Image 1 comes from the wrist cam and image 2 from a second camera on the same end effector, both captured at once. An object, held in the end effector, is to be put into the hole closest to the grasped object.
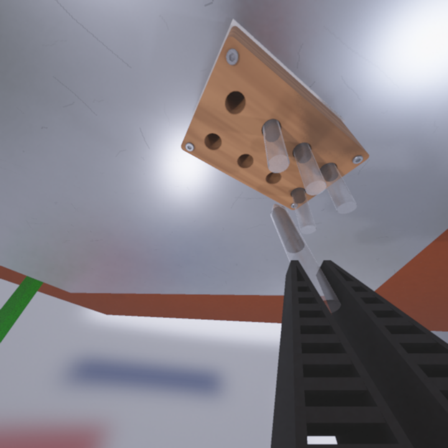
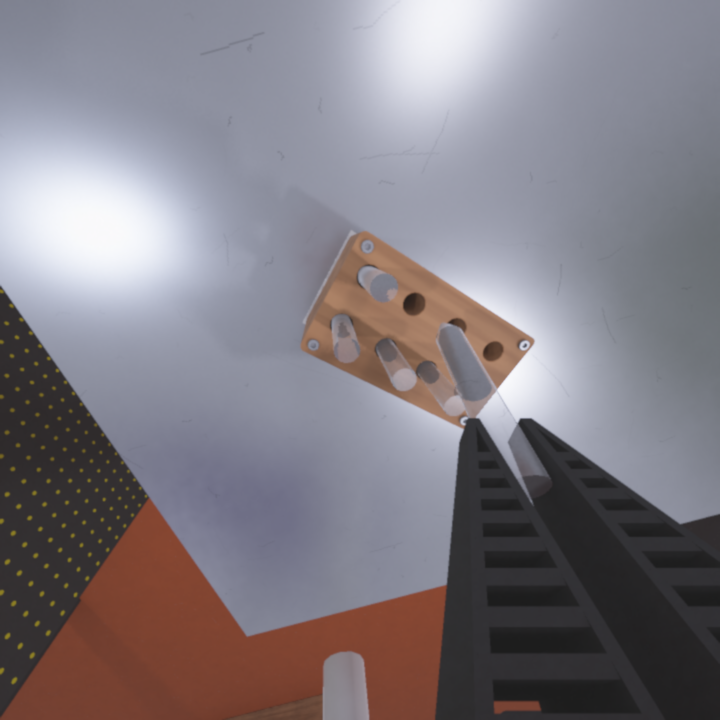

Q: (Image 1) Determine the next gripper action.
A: Tilt the object's tail end 10° left and 13° away from the camera, pivoting on its tip. Move the object 2 mm right and 3 mm away from the camera. Then push it straight in.
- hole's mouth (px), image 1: (273, 178)
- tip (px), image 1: (275, 205)
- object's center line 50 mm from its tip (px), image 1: (306, 270)
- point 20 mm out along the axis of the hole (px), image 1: (276, 197)
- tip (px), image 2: (443, 325)
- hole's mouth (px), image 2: (414, 304)
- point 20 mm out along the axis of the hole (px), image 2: (428, 313)
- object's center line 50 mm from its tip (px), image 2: (495, 428)
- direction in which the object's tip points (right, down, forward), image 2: [0.00, -0.59, 0.81]
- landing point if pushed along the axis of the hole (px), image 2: (419, 309)
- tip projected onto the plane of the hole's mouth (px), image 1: (270, 175)
